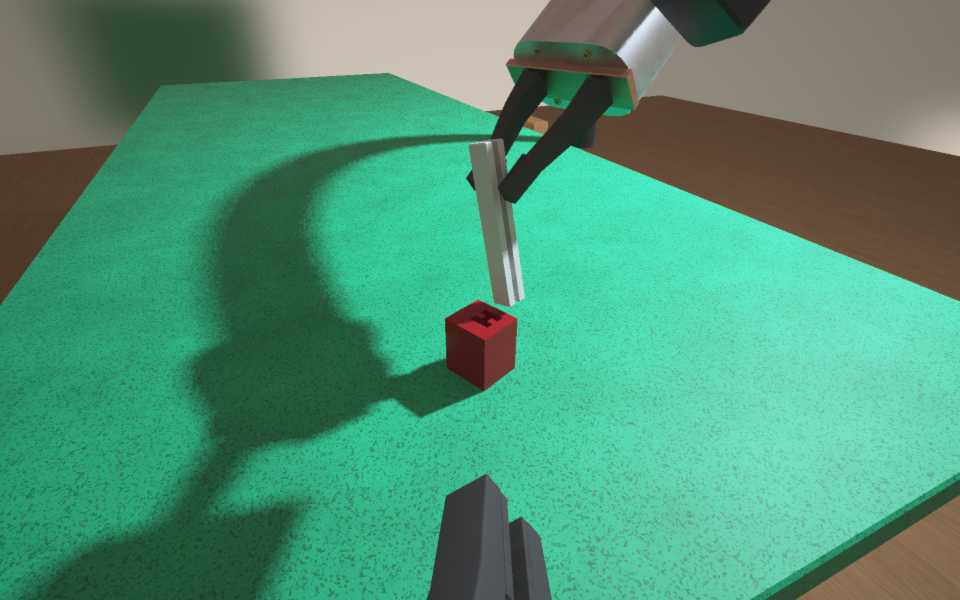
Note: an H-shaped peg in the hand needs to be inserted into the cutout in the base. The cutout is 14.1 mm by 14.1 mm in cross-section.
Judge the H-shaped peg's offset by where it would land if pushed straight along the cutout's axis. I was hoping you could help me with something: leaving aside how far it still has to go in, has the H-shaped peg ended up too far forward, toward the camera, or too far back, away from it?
back

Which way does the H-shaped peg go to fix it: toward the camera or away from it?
Toward the camera, 15.6 mm.

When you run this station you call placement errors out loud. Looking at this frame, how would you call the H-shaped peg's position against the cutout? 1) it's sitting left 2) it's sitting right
2

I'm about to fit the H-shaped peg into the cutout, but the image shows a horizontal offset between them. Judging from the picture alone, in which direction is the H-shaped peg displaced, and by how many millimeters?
Right, 13.9 mm.

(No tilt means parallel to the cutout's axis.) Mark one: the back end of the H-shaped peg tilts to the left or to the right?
left

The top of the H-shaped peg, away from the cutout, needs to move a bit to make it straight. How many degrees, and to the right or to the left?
10° to the right

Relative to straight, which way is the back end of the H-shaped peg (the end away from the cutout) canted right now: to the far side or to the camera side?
Far side

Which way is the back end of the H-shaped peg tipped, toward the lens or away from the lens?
Away from the lens
